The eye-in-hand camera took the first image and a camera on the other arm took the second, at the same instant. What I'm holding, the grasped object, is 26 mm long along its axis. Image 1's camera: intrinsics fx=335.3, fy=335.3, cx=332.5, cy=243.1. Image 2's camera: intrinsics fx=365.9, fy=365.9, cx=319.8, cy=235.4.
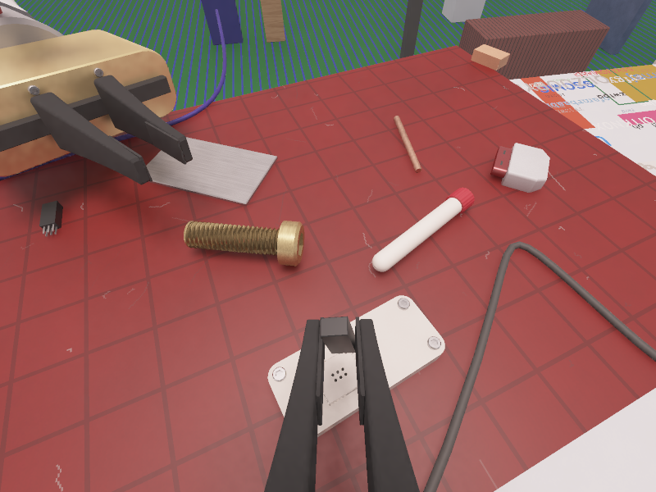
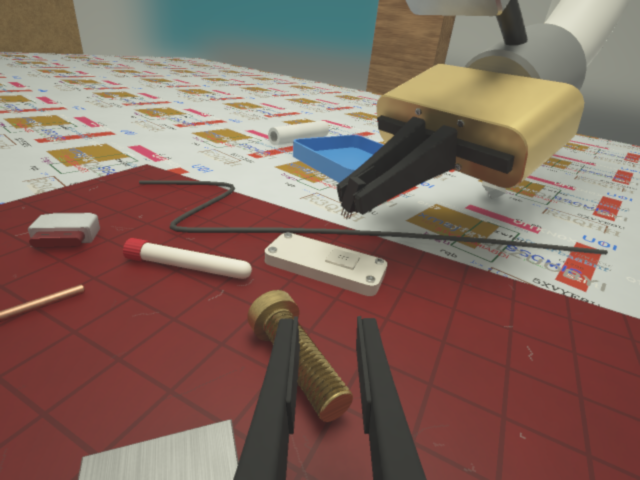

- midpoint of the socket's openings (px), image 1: (339, 374)
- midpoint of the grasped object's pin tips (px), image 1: (345, 348)
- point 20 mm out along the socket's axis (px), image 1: (339, 359)
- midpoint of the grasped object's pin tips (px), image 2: (345, 216)
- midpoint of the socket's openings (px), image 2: (343, 257)
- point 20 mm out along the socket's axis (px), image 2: (347, 230)
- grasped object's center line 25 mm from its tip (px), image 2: (357, 181)
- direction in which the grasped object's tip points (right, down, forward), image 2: [-0.25, 0.81, 0.53]
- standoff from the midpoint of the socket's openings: 29 mm
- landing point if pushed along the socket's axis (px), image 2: (339, 256)
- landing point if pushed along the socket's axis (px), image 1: (344, 372)

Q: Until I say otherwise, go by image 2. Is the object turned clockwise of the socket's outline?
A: Yes.

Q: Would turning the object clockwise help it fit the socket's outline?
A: No.

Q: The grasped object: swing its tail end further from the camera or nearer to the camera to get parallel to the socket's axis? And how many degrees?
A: further, 4°

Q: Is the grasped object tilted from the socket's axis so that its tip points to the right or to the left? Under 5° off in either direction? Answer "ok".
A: left

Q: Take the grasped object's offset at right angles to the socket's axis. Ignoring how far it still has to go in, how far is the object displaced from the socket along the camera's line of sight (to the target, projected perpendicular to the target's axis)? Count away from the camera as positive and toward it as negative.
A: +1 mm

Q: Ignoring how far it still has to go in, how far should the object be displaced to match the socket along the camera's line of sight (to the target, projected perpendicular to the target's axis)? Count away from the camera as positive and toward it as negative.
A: -1 mm
